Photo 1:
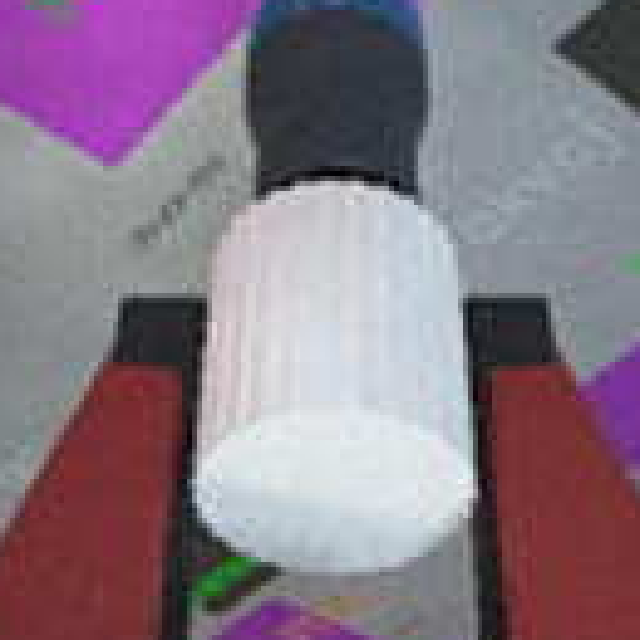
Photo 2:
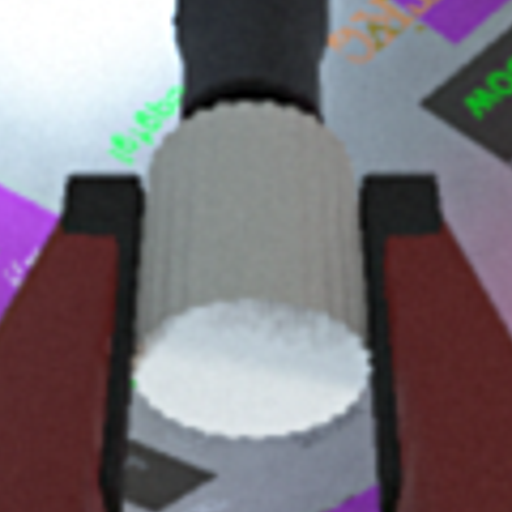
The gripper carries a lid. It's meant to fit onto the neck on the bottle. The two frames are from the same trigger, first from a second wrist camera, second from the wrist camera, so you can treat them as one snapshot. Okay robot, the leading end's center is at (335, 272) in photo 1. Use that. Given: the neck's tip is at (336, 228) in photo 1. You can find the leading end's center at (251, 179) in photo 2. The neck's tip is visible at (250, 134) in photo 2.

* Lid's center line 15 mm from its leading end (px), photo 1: (334, 402)
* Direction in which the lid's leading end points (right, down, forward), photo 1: [0.00, -0.68, 0.73]
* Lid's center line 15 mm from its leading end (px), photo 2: (251, 291)
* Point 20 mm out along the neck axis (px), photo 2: (250, 277)
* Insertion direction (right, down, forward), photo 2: [0.00, -0.68, 0.73]
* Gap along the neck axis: 6.3 mm
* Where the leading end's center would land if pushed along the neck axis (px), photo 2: (251, 137)
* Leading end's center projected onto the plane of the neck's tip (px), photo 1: (336, 224)
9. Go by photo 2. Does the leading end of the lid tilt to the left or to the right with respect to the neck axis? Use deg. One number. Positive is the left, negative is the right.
0
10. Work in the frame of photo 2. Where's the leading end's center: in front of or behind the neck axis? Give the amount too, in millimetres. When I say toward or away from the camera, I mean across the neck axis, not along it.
0.5 mm behind
